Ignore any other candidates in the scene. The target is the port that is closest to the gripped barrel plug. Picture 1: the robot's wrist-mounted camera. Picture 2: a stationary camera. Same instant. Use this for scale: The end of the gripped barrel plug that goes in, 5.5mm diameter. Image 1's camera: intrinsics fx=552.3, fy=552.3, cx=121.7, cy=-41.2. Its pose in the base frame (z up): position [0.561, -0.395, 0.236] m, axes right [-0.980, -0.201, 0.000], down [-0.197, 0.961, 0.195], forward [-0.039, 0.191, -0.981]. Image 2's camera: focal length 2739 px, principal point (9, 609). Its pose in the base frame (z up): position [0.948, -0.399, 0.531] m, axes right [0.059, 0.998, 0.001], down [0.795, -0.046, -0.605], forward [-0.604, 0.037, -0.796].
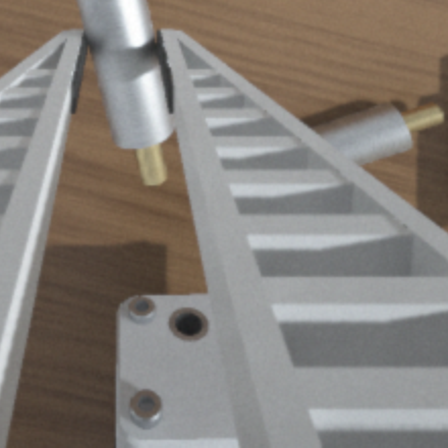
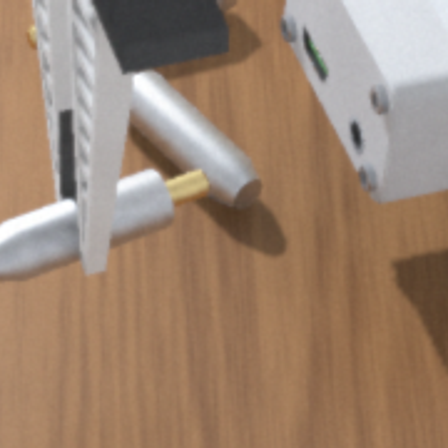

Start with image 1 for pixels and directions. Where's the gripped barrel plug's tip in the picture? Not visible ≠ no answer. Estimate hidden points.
(155, 180)

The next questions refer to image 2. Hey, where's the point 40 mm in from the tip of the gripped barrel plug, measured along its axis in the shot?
(32, 245)

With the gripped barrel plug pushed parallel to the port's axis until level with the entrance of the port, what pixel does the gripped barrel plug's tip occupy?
(369, 147)

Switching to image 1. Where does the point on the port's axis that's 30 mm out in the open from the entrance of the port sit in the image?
(188, 198)

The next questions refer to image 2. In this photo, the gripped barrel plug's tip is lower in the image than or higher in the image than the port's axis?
lower

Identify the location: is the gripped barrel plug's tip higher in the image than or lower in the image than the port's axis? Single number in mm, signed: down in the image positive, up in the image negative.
+3

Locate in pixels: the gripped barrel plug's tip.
(205, 181)

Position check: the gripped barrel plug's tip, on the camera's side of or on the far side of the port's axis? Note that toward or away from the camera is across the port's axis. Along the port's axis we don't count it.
camera's side

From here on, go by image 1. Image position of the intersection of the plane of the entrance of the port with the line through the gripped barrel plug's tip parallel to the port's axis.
(157, 335)

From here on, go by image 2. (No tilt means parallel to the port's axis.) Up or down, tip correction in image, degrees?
Down 8°

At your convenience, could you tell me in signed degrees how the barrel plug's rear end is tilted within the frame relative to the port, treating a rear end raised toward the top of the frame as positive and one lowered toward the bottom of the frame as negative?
-8°

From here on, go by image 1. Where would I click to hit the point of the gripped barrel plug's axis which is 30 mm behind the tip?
(121, 39)

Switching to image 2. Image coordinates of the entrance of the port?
(356, 134)

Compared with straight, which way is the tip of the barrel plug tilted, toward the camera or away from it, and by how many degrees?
Away from the camera, 9°

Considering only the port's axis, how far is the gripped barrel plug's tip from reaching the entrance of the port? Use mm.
36 mm

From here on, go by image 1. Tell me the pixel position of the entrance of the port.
(188, 324)

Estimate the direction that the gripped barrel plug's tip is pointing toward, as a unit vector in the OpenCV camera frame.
[0.22, 0.95, 0.20]

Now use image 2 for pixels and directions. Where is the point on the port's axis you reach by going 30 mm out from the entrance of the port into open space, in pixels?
(220, 163)

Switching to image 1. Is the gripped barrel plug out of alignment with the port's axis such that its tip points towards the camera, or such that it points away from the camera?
away
